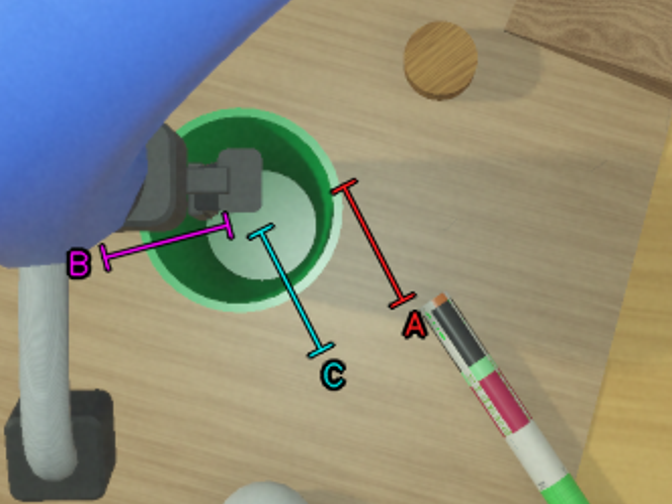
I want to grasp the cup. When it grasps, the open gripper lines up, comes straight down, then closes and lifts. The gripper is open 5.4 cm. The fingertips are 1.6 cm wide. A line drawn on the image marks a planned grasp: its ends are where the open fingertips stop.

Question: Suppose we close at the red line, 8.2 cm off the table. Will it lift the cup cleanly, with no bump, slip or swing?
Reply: No.
